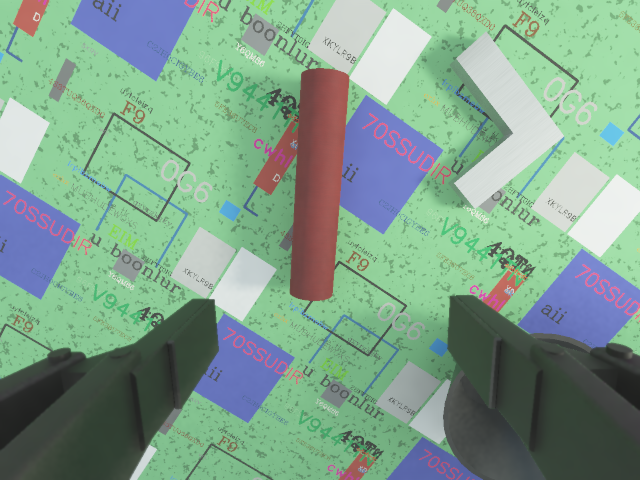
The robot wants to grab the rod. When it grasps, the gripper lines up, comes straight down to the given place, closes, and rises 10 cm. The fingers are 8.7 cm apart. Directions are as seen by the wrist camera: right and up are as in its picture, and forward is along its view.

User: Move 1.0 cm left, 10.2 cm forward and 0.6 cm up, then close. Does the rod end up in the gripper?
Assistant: No.
